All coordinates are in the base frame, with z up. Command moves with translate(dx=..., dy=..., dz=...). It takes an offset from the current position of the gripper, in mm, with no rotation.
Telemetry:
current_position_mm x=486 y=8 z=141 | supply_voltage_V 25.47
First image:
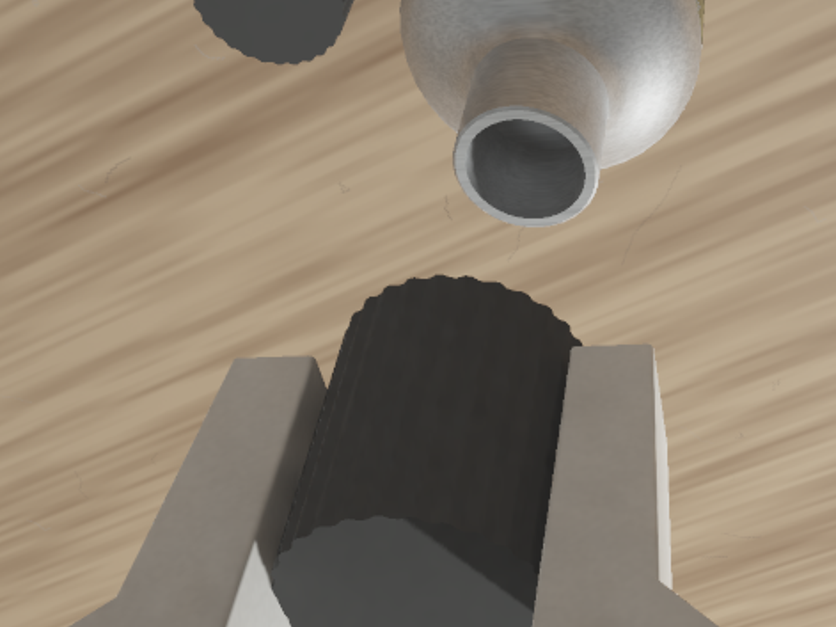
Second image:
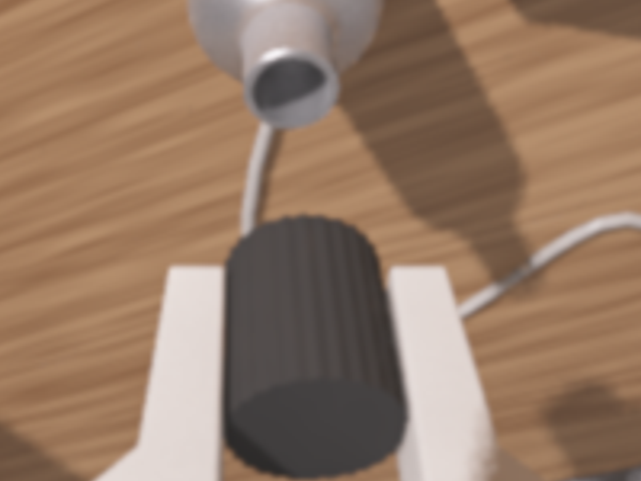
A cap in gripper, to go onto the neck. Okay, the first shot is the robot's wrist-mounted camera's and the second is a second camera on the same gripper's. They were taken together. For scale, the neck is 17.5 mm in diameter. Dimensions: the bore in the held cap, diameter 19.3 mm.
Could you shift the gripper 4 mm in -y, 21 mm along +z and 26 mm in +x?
translate(dx=26, dy=-4, dz=21)

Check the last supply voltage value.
25.47 V
